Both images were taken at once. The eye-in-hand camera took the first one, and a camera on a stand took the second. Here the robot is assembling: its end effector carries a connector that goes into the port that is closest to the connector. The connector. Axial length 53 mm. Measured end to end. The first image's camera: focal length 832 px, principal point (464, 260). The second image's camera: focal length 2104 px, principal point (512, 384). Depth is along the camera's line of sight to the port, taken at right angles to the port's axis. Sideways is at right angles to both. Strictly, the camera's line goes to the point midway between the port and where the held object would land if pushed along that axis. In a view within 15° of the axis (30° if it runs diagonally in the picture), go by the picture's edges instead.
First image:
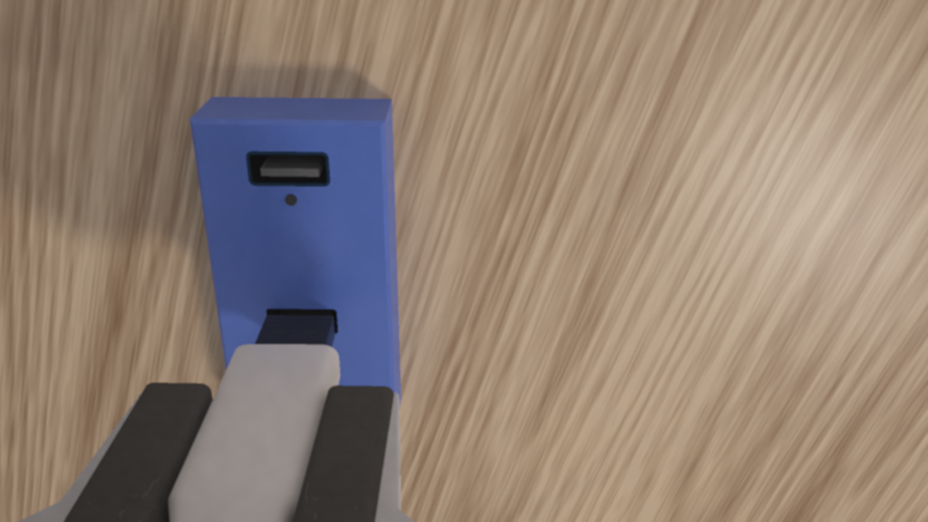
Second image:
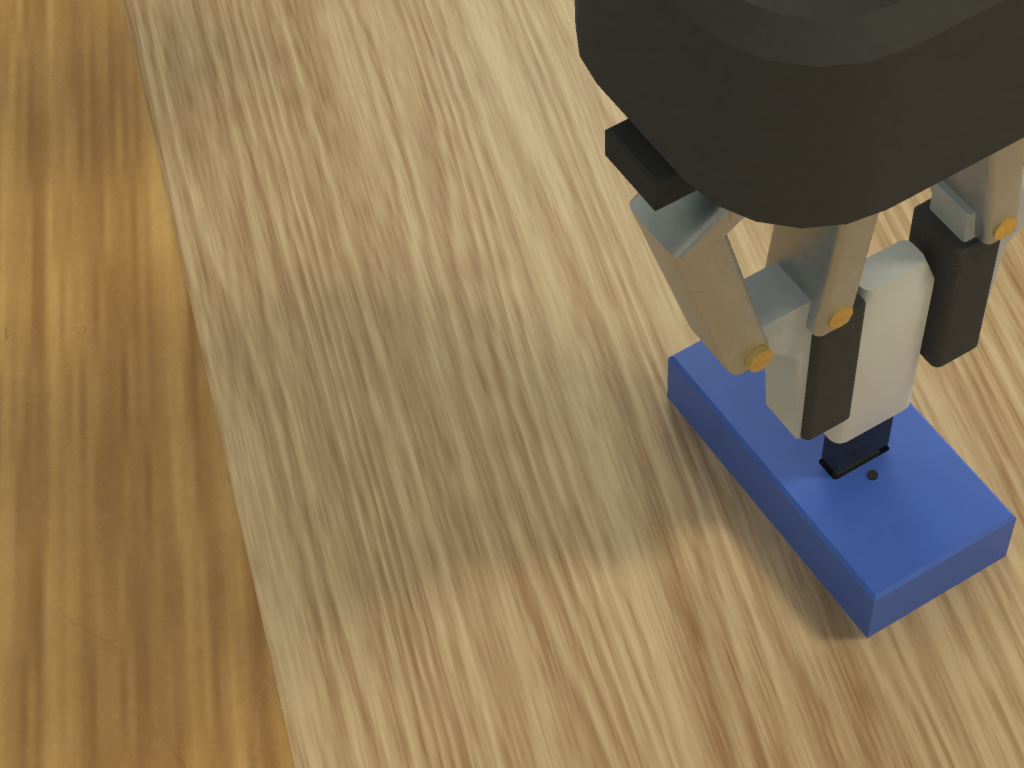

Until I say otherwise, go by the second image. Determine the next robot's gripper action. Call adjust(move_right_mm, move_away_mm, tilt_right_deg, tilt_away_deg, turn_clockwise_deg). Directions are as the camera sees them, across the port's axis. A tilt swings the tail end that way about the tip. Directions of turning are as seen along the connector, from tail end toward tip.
adjust(0.0, 0.0, 0, 0, 0)

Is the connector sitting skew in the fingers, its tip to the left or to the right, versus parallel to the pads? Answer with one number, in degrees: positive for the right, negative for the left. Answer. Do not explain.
-1
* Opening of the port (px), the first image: (302, 321)
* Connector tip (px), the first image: (300, 325)
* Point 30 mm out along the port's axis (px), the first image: (265, 425)
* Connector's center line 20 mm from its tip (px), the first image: (278, 392)
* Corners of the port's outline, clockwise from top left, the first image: (265, 308), (336, 309), (338, 334), (268, 333)
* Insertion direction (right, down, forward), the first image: [0.01, -0.45, 0.89]
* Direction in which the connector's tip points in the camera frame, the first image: [0.00, -0.45, 0.89]
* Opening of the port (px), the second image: (854, 454)
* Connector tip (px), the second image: (854, 450)
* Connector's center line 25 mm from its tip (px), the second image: (869, 367)
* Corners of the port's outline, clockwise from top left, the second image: (817, 460), (873, 429), (891, 448), (834, 480)
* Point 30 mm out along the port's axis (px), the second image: (869, 355)
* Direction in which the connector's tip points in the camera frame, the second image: [0.03, 0.59, 0.81]
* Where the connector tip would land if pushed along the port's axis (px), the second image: (854, 455)
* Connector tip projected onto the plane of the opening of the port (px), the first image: (302, 321)
